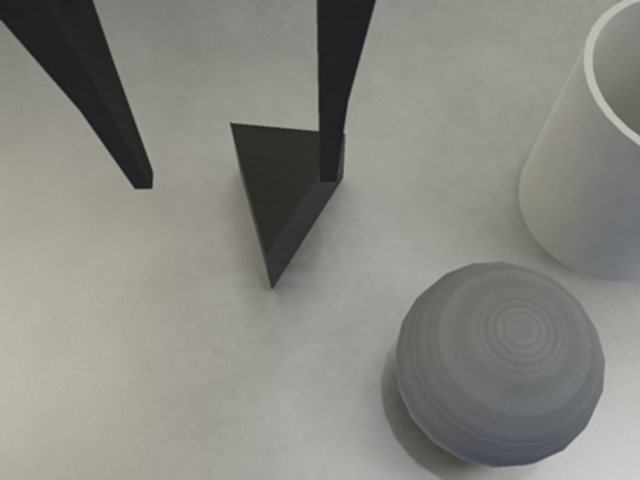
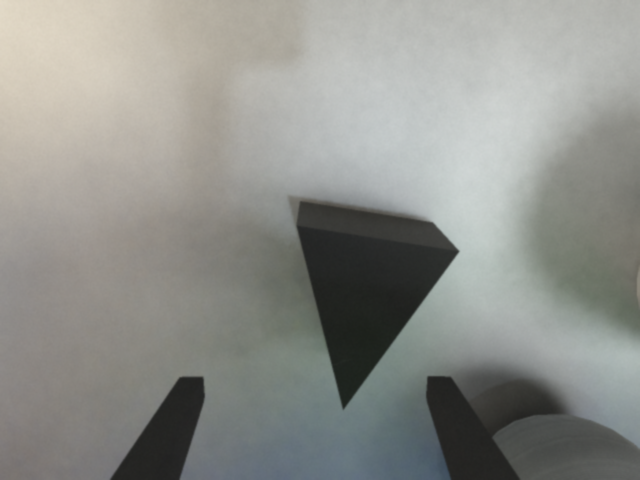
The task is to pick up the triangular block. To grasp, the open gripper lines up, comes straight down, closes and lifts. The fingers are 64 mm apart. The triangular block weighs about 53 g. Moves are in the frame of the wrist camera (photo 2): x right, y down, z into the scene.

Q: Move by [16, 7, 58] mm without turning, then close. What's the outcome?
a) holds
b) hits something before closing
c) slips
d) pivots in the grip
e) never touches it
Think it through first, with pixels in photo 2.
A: Open fingertips: [277, 361] and [434, 361]
Their height above the table: 4 mm
Way in: clear.
The fingers overlap it by 33 mm from their tips.
Width at the pads: 5 mm
Once gripped, the pads press on it about 25° from head-on.
Weight: about 53 g
Center of mass: [360, 279], 39 mm horizontally from the middle of where it's gripped
The pads can hold that.
Answer: a

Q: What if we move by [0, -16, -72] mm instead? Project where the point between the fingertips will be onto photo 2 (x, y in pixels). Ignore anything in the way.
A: [311, 423]

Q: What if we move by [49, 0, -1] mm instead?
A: [486, 387]

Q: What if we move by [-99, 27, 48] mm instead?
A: [60, 418]

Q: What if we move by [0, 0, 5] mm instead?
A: [315, 380]

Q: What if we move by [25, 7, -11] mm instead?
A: [408, 424]

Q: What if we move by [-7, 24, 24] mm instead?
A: [296, 436]
